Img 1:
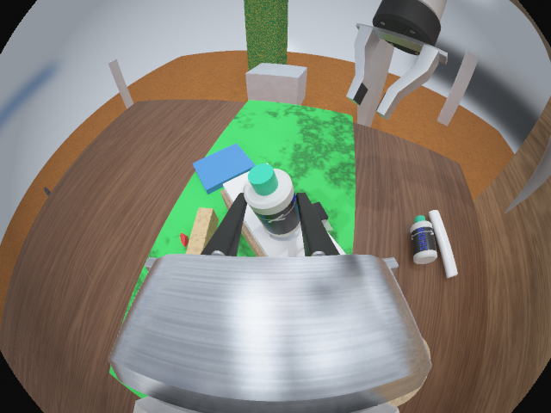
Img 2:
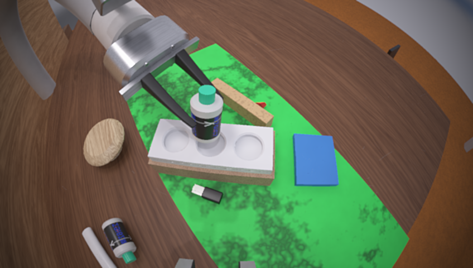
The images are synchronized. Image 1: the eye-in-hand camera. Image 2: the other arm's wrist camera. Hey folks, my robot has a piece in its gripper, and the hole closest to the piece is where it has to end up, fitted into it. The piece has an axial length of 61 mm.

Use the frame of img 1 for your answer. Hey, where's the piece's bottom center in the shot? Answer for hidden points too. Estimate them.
(283, 220)
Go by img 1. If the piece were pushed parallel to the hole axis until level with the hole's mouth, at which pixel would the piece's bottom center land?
(282, 228)
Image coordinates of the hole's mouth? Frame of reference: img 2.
(210, 142)
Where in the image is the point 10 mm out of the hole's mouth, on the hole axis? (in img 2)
(209, 138)
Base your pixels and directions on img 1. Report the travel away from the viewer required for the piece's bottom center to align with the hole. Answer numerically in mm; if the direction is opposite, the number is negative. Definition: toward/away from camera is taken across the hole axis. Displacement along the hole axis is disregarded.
5.9
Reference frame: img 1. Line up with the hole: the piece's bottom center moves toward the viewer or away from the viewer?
Away
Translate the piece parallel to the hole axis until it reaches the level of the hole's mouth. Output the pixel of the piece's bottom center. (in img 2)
(207, 139)
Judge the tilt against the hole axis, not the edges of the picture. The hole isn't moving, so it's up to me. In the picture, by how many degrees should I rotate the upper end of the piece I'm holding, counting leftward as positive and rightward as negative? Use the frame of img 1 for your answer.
-14.1°
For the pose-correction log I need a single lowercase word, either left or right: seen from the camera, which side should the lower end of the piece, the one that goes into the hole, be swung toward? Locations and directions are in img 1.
left
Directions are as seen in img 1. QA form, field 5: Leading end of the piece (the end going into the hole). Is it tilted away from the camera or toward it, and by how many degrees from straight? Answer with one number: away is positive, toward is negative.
1.9°
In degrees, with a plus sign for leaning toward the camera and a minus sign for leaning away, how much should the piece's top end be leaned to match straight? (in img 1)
-1.9°
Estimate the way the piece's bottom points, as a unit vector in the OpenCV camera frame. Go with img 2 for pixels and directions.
[-0.13, 0.67, 0.73]
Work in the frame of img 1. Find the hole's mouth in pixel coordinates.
(283, 222)
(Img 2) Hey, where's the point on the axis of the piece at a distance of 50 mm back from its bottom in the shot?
(206, 98)
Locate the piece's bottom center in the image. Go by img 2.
(205, 133)
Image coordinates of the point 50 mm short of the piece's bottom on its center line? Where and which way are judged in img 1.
(265, 184)
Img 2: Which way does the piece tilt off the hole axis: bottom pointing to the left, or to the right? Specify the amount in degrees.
Left, 11.3 deg
